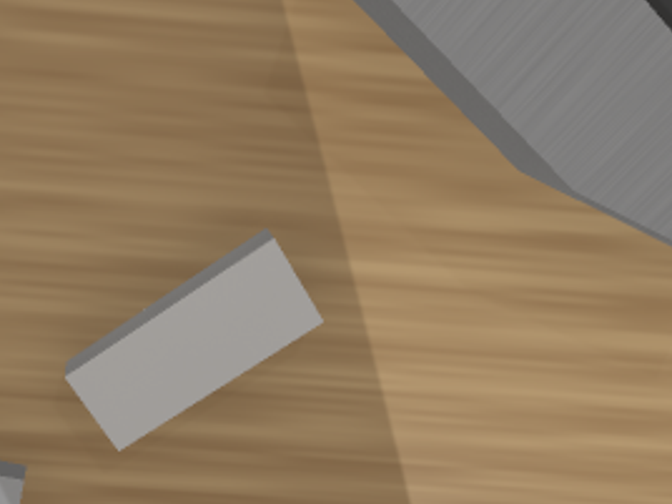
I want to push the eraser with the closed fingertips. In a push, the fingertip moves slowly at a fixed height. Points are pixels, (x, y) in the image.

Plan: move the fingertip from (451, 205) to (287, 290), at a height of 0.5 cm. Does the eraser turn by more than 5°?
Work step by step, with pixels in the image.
In the image, it goes mostly left.
The center of mass is at (190, 342).
The push's line passes through the center of mass.
Pushing left, through the center of mass, slides it with almost no turn.
Answer: No
